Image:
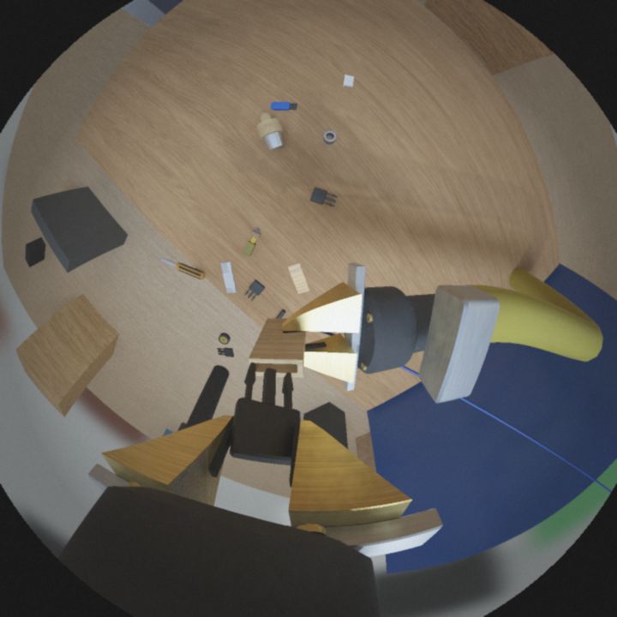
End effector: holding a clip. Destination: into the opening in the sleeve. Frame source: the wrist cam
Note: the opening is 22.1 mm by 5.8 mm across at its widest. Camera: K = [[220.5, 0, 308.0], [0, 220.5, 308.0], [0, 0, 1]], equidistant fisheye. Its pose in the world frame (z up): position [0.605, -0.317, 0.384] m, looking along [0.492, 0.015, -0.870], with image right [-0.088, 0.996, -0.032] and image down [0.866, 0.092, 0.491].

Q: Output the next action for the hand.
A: Swing the clip's rear end 9° left and 12° to the near side, pivoting on its tip. Twist it 27° counterclockwise, as seen from its rear end. Shift the clip 2 mm right and 6 mm to the far side. Then push it straight in.
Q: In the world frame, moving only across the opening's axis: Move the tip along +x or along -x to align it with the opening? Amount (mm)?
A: +x, 7 mm
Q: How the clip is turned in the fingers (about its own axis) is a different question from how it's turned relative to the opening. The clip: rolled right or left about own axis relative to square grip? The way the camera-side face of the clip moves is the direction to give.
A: Right
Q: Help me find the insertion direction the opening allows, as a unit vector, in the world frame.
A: [0.16, 0.00, -0.99]
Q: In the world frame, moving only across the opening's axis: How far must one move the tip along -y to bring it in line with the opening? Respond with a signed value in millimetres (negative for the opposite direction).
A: -1
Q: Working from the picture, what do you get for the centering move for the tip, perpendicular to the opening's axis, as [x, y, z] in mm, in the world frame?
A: [6.7, 1.1, 1.1]
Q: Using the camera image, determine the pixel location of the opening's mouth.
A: (275, 368)
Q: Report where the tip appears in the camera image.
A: (270, 370)
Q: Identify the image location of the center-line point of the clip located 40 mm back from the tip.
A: (267, 457)
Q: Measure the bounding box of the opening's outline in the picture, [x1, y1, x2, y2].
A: [254, 362, 297, 373]
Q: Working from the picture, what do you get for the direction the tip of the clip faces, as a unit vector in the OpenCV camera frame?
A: [-0.08, -0.56, 0.83]
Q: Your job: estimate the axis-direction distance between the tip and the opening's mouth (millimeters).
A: 12 mm
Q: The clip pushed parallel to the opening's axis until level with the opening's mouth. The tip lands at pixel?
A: (273, 356)
